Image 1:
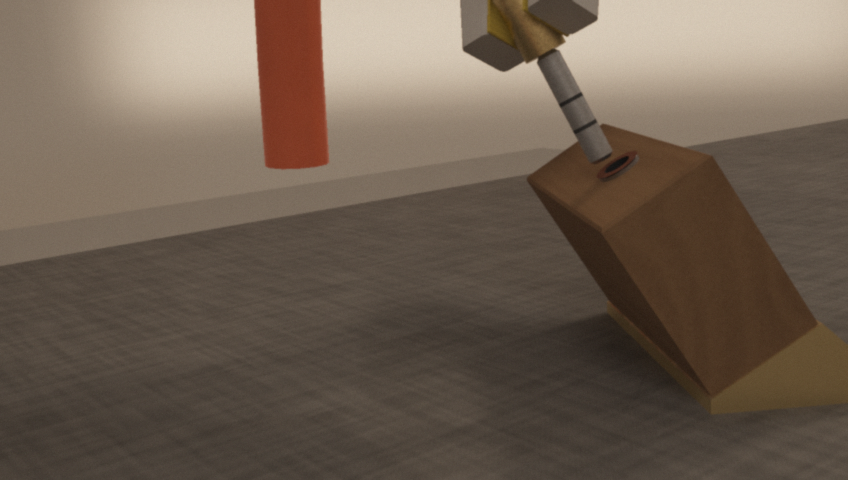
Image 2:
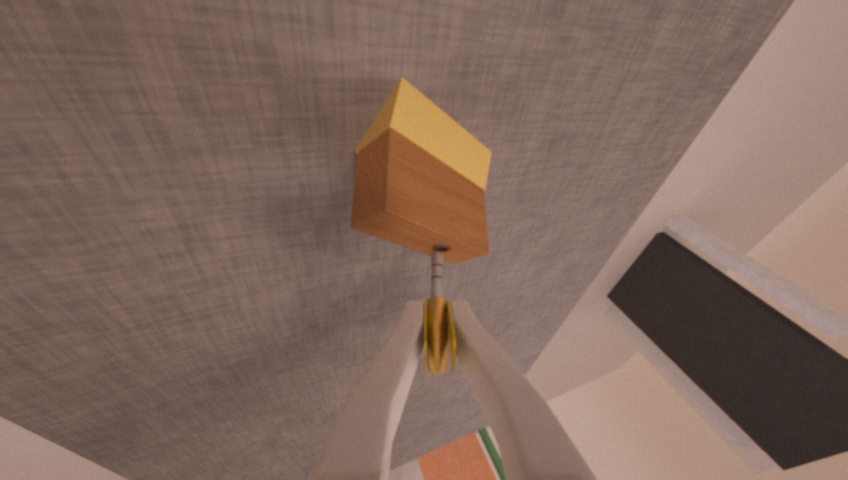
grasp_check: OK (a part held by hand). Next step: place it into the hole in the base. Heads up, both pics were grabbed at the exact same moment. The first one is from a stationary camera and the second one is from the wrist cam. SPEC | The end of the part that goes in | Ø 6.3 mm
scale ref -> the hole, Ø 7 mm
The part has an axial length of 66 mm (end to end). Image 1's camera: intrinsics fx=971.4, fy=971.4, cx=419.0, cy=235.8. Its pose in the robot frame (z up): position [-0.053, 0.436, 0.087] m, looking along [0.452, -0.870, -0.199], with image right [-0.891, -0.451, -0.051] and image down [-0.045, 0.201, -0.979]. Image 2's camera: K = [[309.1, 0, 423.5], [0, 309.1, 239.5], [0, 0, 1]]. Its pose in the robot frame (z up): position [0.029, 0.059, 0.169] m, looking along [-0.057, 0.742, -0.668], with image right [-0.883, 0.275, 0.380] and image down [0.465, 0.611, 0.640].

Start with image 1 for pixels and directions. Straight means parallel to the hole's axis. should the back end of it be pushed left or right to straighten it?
left
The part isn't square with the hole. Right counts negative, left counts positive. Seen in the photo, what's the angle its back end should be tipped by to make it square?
5.3°
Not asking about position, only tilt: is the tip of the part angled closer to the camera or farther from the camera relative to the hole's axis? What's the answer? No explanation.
Closer
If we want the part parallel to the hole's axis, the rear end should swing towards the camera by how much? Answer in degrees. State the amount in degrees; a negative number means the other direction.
9.8
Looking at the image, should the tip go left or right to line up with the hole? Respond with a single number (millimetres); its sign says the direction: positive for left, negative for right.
-2
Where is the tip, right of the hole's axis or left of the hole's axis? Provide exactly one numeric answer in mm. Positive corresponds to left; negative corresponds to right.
2
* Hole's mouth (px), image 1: [616, 164]
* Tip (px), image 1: [602, 160]
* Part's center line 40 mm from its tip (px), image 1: [527, 17]
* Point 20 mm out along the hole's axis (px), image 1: [573, 98]
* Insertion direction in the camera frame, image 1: [0.57, 0.79, 0.21]
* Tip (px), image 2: [436, 252]
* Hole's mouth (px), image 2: [441, 249]
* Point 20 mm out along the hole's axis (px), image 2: [442, 282]
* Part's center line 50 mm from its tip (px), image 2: [436, 338]
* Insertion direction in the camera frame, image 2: [0.00, -0.92, 0.38]
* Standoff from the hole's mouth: 2 mm
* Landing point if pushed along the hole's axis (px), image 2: [436, 249]
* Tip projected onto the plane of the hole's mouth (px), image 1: [607, 167]
